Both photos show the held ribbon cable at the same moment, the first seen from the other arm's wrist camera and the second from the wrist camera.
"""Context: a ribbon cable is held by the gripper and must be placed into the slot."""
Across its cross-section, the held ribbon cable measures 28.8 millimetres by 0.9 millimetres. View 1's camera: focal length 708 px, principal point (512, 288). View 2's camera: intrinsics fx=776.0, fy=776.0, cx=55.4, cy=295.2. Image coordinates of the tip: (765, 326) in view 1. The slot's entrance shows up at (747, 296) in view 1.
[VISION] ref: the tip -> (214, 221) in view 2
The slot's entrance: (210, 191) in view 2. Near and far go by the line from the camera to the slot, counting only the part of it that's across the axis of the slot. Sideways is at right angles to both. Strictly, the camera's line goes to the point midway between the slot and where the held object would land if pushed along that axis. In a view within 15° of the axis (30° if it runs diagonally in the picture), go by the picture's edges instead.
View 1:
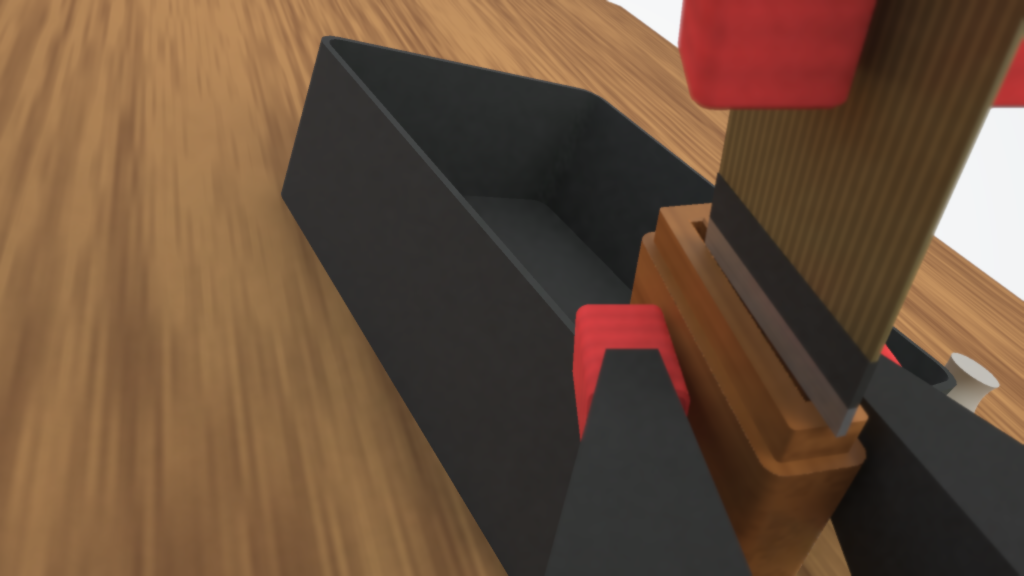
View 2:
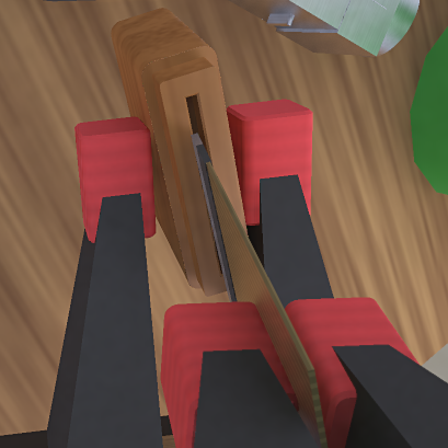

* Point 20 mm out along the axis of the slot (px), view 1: (801, 133)
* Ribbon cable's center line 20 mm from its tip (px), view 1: (810, 161)
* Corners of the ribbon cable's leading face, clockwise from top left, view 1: (705, 245), (713, 244), (843, 432), (834, 434)
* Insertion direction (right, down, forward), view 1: [-0.03, 0.75, 0.66]
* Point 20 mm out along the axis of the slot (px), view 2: (253, 255)
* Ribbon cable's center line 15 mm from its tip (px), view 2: (236, 273)
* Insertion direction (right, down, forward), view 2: [-0.10, -0.51, 0.85]
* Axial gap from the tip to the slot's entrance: 0.2 mm
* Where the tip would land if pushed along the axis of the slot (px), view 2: (213, 220)
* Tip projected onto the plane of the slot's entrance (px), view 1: (764, 327)
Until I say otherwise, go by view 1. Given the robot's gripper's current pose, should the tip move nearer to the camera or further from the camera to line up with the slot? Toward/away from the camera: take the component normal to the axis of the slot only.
Further
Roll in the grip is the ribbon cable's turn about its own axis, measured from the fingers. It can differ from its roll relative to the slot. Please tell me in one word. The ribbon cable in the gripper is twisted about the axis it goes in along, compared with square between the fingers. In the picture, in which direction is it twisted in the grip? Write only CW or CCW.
CCW
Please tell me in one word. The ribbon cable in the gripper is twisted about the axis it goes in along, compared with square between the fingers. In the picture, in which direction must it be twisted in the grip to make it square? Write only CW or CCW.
CW
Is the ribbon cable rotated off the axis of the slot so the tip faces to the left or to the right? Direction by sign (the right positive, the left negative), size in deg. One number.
3.2
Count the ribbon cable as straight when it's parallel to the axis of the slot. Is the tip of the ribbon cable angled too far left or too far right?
Too far right
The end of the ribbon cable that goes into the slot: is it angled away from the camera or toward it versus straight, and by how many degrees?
Away from the camera, 2.8°
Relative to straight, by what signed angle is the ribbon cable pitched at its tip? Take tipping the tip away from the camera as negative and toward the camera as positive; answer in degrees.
-2.8°
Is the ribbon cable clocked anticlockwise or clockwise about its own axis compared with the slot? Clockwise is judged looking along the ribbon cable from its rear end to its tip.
Anticlockwise
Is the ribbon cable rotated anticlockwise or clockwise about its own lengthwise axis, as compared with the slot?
Anticlockwise
